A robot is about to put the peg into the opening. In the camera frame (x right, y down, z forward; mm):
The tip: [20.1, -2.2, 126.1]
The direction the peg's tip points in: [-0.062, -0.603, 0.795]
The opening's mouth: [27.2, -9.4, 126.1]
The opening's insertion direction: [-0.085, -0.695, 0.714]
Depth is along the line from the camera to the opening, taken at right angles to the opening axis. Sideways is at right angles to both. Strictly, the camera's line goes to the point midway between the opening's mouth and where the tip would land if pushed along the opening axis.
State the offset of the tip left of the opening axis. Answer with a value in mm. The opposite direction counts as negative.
8.8
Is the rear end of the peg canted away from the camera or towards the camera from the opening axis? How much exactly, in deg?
7° towards
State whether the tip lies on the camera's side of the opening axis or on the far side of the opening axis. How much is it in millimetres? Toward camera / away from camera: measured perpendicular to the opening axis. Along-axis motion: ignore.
2.1 mm to the far side
